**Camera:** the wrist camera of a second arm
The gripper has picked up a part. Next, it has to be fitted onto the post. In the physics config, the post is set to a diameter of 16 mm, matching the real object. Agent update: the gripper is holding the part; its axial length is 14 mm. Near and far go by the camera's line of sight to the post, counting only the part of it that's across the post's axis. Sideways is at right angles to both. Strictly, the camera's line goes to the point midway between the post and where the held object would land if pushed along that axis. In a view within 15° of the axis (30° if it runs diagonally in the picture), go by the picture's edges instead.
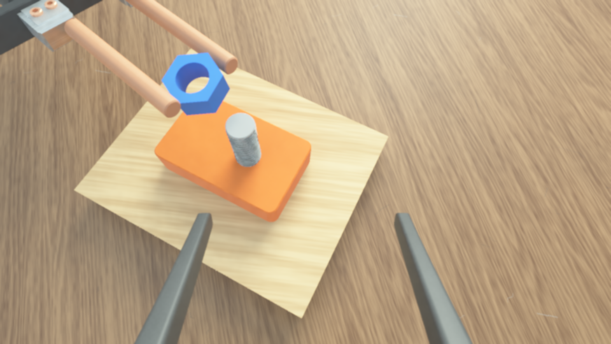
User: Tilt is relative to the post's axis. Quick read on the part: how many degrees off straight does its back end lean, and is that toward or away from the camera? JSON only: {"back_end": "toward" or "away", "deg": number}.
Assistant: {"back_end": "toward", "deg": 5}
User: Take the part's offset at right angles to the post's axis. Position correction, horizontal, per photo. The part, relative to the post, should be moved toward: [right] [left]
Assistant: Right
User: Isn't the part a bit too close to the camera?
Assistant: No
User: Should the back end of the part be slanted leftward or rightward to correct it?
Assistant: It should be slanted rightward.
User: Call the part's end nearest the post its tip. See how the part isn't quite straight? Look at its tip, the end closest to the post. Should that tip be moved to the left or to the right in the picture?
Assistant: Left
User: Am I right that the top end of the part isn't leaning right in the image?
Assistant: Yes
